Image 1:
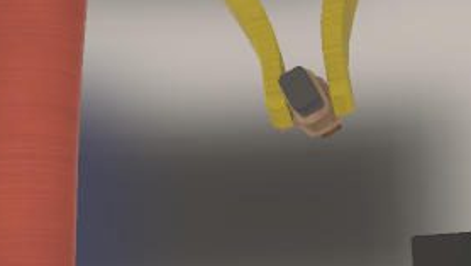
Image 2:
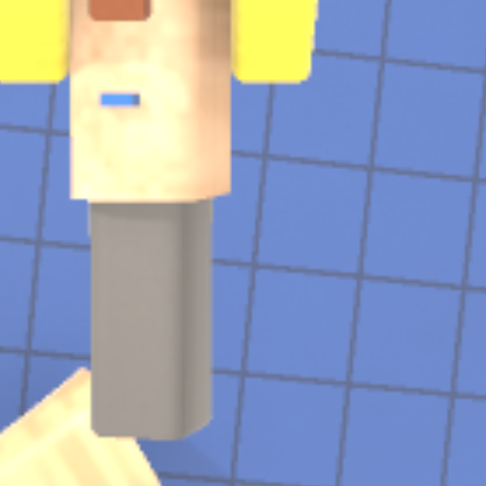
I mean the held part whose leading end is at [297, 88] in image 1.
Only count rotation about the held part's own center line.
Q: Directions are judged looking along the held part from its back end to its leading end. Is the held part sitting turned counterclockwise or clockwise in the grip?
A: clockwise
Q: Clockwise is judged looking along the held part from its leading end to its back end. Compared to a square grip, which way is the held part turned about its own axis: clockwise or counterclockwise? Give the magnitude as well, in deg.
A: counterclockwise, 17°
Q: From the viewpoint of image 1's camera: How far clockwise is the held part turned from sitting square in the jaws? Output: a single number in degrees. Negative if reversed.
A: -17
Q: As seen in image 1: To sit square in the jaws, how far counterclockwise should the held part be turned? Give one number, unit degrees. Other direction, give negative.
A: -17
